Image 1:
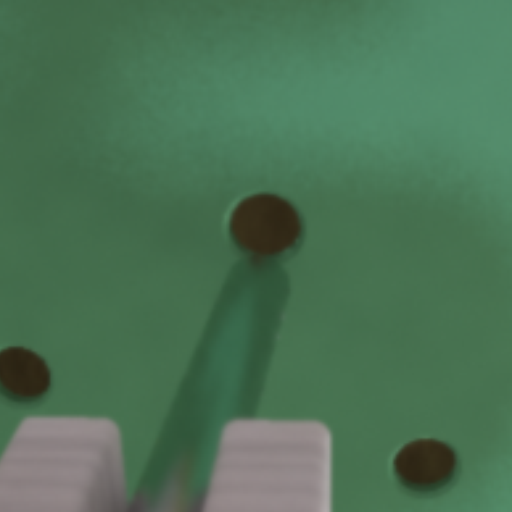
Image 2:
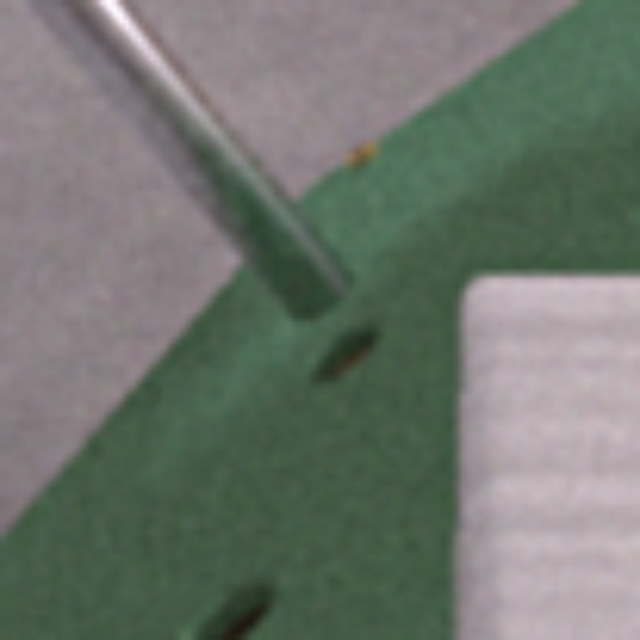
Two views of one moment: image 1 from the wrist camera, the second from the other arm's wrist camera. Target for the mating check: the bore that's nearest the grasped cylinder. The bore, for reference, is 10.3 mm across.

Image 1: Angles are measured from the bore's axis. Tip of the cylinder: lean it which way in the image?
Left
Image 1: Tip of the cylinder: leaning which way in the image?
Right
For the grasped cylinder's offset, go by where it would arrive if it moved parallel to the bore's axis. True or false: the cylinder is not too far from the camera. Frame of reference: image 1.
False
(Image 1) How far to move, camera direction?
5.2 mm toward the camera.
